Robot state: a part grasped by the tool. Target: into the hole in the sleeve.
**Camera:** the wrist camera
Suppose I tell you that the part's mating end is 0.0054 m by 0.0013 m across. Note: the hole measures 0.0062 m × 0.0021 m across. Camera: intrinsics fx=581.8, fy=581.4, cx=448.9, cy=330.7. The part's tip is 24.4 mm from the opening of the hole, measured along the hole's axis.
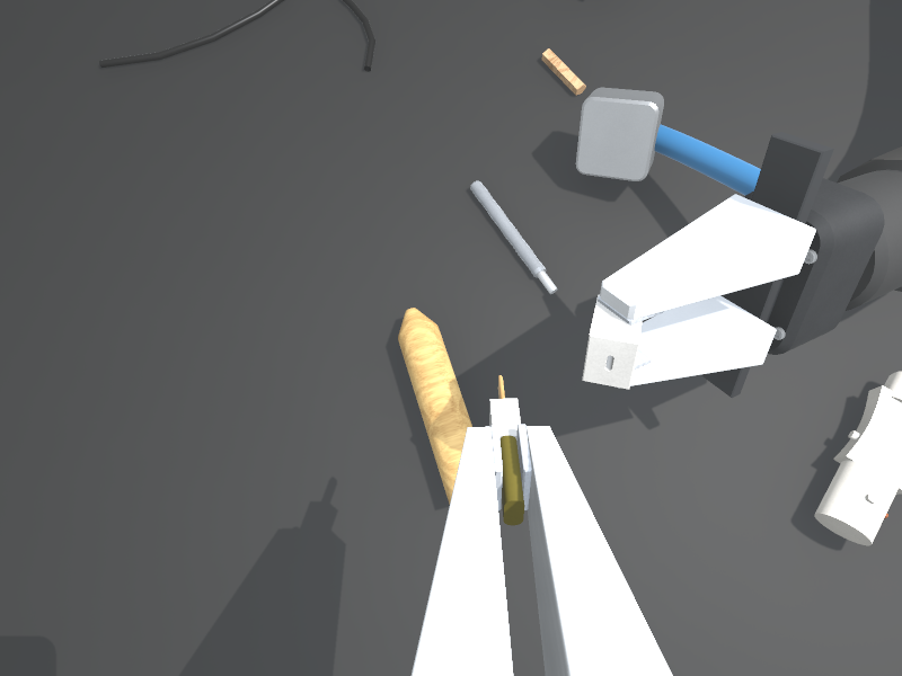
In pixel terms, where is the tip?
(500, 379)

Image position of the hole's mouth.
(609, 363)

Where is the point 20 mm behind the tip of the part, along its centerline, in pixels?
(505, 430)

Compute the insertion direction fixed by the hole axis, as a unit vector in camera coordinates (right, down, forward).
[0.31, -0.58, 0.75]

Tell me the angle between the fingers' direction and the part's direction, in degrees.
0

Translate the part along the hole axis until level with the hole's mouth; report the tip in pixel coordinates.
(518, 331)

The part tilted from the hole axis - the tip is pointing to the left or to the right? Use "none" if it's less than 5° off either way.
left

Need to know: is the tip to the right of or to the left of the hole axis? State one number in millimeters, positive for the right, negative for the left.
-30.7

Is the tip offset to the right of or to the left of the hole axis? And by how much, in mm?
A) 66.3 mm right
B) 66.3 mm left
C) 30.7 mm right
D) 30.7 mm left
D

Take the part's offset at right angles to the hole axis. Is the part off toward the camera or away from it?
toward

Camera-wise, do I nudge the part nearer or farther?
farther
